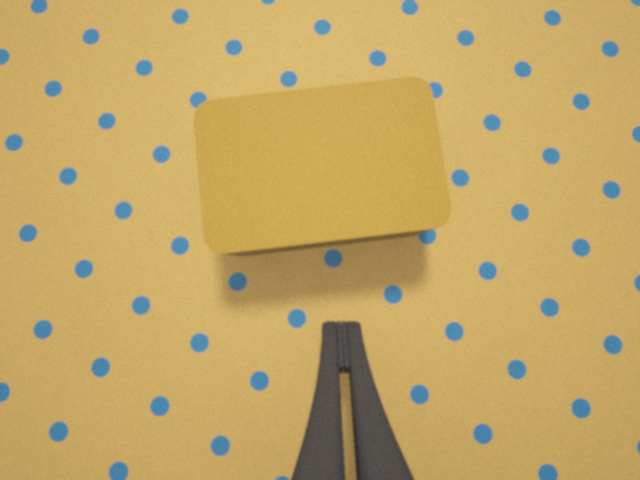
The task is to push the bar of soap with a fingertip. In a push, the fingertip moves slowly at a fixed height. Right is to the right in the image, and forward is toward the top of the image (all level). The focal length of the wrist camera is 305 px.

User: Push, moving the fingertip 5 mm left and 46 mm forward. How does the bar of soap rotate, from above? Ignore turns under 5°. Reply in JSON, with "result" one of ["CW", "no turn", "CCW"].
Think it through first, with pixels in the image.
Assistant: The push goes from (341, 324) to (327, 217).
In the image, it goes mostly up.
The center of mass is at (320, 173). Projected to the push's height, it's at (320, 178).
The push's line passes through the center of mass.
Pushing up, through the center of mass, slides it with almost no turn.
Answer: {"result": "no turn"}
